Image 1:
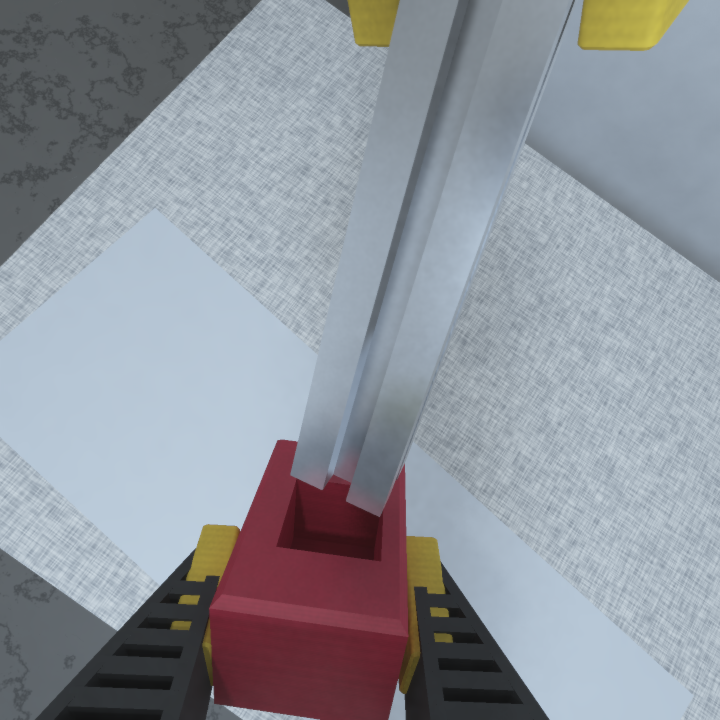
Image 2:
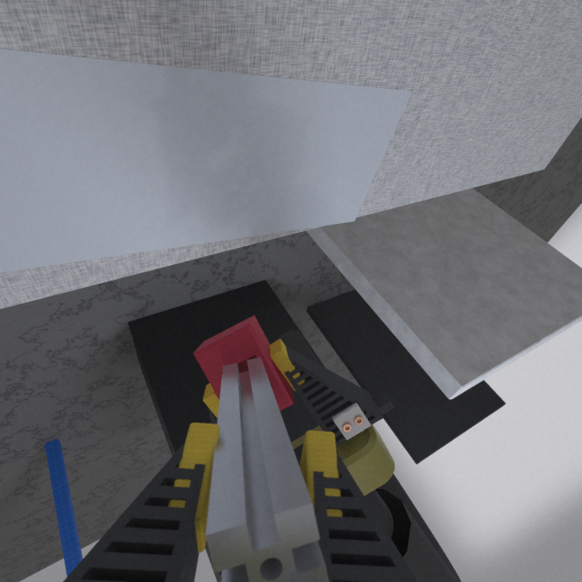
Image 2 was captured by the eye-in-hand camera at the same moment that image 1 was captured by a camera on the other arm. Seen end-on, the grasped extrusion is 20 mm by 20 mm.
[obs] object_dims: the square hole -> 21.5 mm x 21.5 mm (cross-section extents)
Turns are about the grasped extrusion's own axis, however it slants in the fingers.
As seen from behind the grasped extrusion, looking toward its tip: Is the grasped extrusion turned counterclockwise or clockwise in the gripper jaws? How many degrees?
17° counterclockwise

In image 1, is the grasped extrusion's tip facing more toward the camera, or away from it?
Away

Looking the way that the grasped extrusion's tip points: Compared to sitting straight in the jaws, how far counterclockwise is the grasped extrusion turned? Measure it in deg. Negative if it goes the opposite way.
+17

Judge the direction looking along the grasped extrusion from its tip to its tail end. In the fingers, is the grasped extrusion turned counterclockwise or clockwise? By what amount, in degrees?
17° clockwise
